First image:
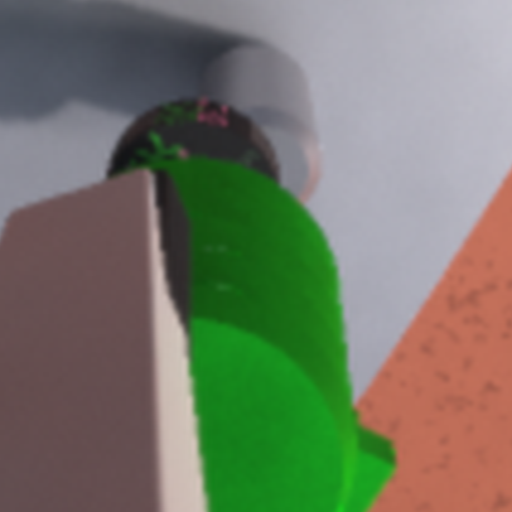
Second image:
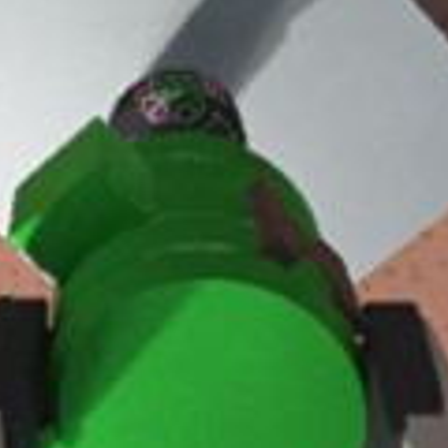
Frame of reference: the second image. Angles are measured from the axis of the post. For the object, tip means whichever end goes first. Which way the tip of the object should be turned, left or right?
It should be turned to the right.

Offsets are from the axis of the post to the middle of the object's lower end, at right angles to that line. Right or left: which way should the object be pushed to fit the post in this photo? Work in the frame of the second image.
It should be pushed to the left.

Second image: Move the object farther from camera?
Yes
